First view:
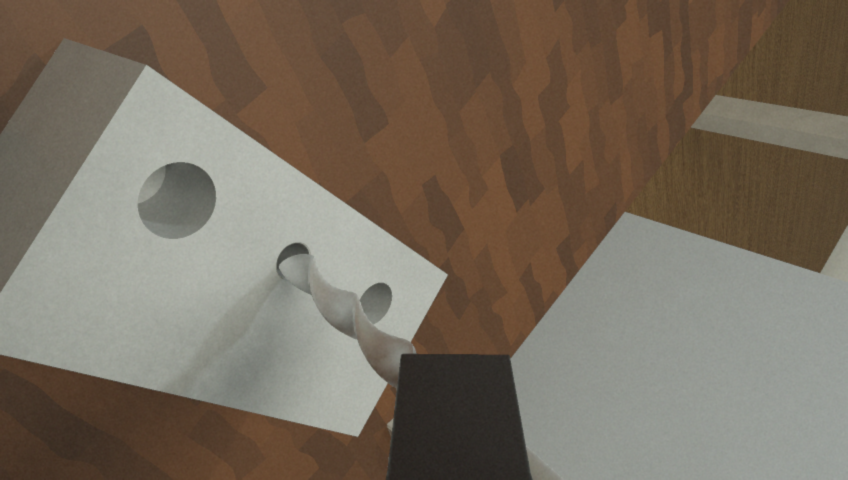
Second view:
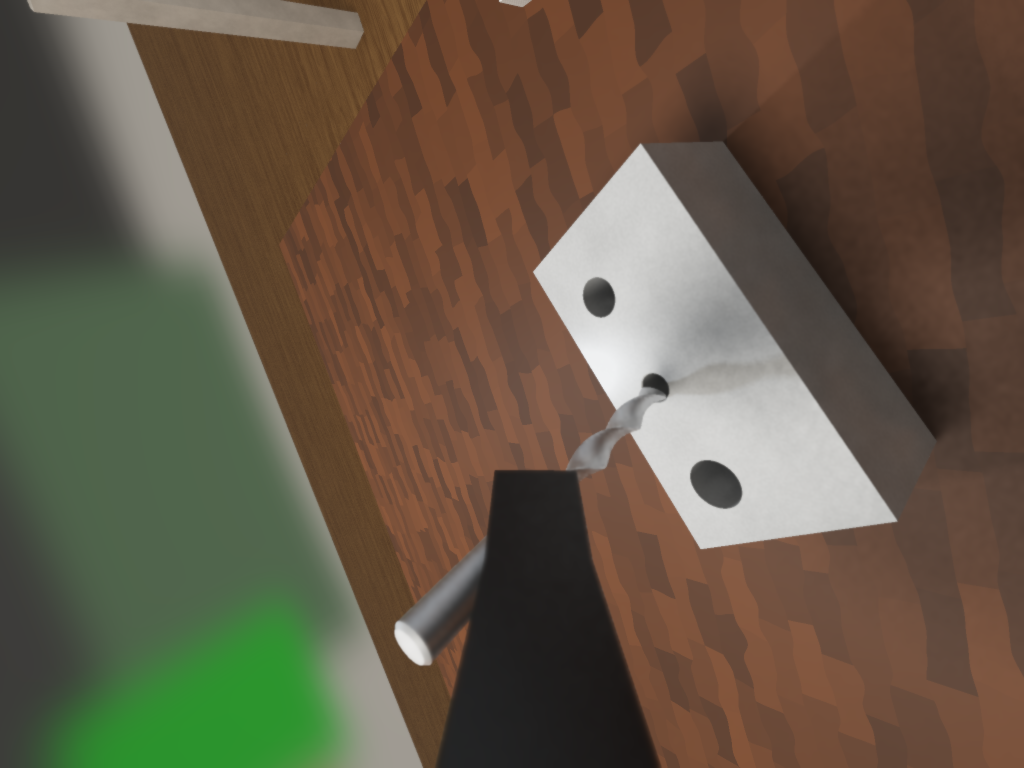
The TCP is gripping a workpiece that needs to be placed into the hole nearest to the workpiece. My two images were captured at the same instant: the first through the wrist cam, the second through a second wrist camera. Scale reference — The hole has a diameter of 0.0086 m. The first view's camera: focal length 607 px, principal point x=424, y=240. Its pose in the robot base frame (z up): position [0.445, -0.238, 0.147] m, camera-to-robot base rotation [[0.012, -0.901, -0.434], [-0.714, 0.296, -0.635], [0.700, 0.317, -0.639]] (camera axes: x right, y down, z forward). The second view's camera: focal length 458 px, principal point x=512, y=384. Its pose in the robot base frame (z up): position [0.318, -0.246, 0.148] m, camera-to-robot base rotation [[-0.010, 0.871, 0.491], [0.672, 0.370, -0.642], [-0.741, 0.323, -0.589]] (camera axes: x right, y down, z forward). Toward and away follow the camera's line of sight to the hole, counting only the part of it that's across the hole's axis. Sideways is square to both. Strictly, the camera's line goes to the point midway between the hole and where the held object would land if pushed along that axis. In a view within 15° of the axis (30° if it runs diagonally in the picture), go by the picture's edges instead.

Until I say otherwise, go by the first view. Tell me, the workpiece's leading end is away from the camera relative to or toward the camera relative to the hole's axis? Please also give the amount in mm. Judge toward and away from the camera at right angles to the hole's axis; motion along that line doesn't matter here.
1 mm toward
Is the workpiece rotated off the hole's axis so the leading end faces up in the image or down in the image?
up
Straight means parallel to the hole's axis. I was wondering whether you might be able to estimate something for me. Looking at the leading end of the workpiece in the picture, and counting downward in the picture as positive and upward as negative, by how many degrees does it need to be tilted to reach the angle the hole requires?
+7°
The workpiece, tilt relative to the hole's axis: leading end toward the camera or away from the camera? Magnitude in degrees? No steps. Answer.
8° away
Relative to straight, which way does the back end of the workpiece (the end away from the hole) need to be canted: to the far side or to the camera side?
Far side
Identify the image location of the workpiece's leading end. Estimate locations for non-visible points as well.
x=295, y=262
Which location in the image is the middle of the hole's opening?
x=294, y=261
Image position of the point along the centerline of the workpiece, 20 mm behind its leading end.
x=336, y=302
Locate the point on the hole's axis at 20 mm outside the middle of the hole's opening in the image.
x=350, y=295
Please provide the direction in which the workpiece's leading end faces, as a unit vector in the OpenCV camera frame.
[-0.56, -0.36, 0.75]
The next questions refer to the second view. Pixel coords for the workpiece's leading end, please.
x=653, y=393
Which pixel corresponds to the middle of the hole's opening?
x=654, y=387
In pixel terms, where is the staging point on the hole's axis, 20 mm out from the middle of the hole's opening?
x=611, y=413
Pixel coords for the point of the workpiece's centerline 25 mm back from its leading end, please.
x=613, y=435
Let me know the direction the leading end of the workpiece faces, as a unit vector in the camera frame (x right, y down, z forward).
[0.60, -0.39, 0.69]
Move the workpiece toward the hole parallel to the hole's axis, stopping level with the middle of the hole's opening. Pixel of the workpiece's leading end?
x=656, y=391
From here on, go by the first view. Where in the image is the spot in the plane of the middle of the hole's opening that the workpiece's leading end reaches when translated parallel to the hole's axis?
x=290, y=259
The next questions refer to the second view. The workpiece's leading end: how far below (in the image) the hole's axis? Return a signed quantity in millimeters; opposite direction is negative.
1
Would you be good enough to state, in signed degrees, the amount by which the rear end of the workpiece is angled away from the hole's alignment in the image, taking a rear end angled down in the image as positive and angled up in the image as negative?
+8°
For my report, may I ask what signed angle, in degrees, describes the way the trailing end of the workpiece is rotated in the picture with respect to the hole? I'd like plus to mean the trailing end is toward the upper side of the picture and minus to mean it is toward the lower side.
-8°
